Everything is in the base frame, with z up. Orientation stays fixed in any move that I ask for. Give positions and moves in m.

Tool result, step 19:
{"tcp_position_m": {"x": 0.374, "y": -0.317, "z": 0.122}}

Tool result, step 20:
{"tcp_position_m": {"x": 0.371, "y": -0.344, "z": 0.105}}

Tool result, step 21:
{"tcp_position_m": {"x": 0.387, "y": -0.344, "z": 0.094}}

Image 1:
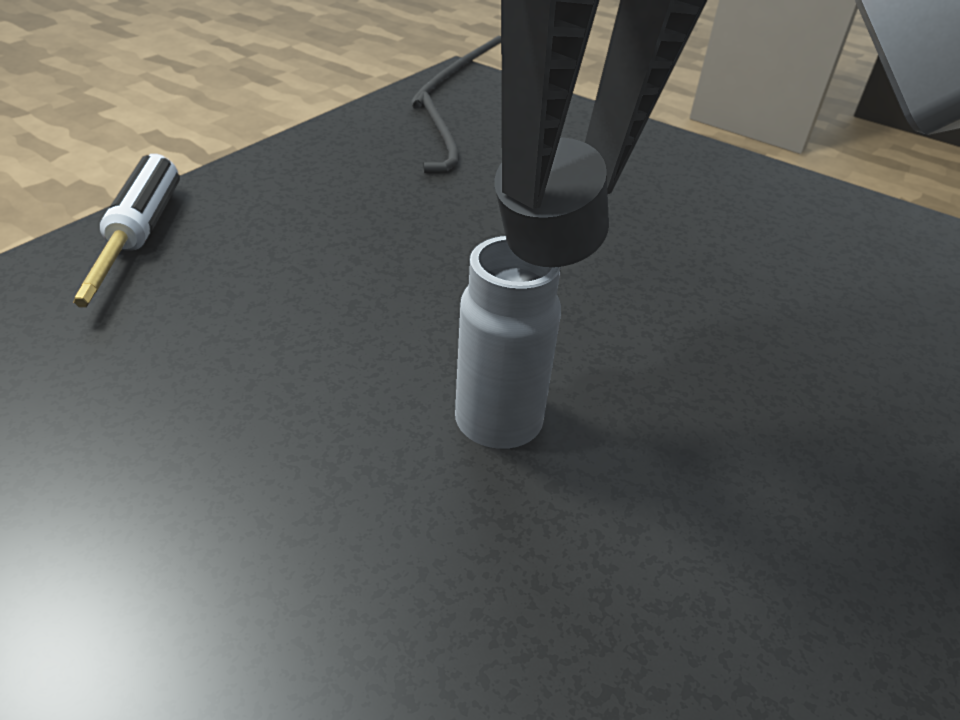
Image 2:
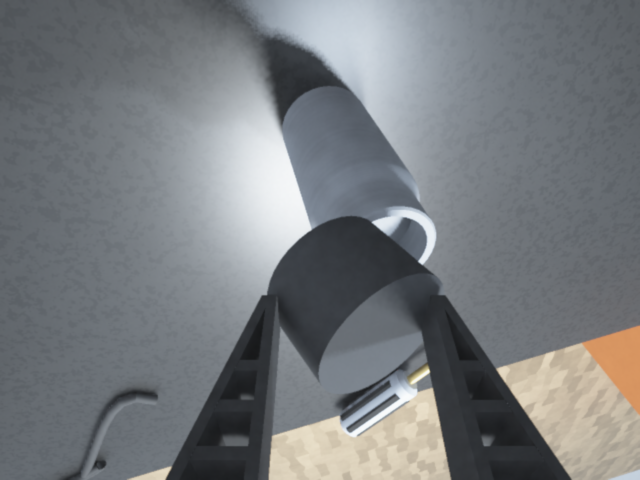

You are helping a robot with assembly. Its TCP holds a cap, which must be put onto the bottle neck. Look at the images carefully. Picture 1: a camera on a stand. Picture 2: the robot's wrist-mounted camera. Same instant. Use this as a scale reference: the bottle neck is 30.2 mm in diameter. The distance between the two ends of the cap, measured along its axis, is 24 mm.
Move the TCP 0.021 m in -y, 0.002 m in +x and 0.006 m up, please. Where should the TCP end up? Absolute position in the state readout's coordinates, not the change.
{"x": 0.389, "y": -0.365, "z": 0.100}
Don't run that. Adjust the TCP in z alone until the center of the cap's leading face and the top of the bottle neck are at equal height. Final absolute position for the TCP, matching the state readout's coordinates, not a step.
{"x": 0.387, "y": -0.344, "z": 0.088}
